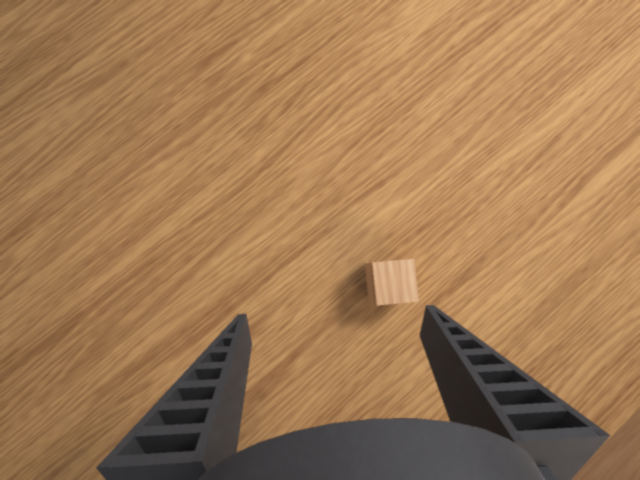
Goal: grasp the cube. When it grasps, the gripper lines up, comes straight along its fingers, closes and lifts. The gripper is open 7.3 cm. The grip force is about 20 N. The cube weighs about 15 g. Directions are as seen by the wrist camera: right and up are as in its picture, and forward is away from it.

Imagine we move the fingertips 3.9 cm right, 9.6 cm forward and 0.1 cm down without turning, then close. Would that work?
Yes

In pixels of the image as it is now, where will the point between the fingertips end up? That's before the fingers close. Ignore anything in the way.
[382, 289]

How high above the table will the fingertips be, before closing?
1.3 cm
